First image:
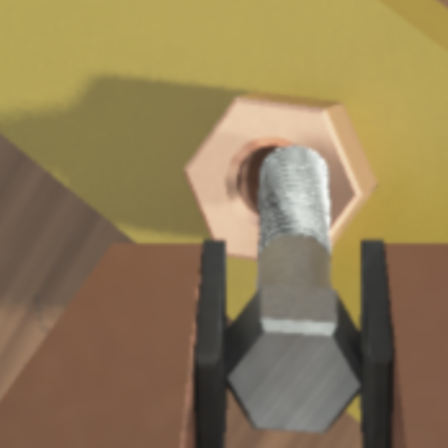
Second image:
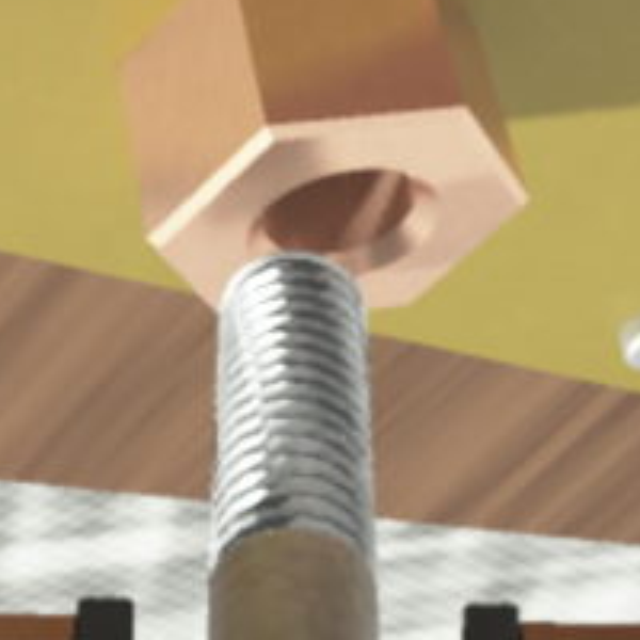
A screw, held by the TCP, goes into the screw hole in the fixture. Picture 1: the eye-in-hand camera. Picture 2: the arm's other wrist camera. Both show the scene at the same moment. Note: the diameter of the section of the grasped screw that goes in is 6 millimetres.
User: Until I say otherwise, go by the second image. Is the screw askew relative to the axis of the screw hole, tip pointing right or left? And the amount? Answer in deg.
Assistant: Right, 8 degrees

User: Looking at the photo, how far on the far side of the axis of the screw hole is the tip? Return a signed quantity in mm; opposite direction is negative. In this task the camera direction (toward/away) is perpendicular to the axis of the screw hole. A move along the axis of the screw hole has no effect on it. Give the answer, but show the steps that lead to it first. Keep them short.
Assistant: The second image: tip at (293, 307), screw hole at (344, 226)
The first image: tip at (294, 173), screw hole at (270, 182)
Let g be the gap along the axis, d the offset away from the second image's camera, and s the offset to the right in the second image
s ≈ -2.7 mm
In the second image it looks 2.5 mm out along the axis: 0.86 g + 0.5 d + 0.01 s = 2.5
In the first image it looks 0.2 mm across the axis (down is positive): -0.94 d - 0.33 s = 0.2
Solving: g = 2.5 mm, d = 0.7 mm
Final answer: 0.7

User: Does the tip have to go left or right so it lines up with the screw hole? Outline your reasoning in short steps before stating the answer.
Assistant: Tip at (293, 307), screw hole at (344, 226)
Gap along the axis ≈ 2.5 mm
Pushed straight in, it lands at (281, 252)
Its miss has a component of 66.8 px left
Scale that way ≈ 24.32 px/mm
Offset = 66.8 / 24.32 = 2.7 mm
Final answer: Right

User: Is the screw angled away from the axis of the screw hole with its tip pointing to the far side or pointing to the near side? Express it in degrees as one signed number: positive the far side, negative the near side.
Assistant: 24
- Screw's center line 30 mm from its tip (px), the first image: (294, 376)
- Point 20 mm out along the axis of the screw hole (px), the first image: (215, 211)
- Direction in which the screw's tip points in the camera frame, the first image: [0.00, -0.34, 0.94]
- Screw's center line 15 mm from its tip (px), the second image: (293, 595)
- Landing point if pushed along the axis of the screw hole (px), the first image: (299, 170)
